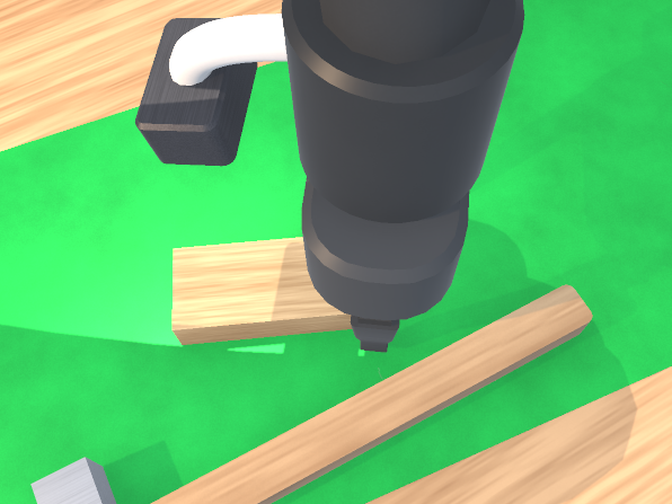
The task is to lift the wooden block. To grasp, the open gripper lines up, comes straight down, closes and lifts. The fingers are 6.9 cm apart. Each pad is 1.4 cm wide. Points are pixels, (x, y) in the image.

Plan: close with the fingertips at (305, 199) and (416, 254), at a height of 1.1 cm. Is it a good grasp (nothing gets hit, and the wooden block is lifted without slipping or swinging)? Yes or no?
No
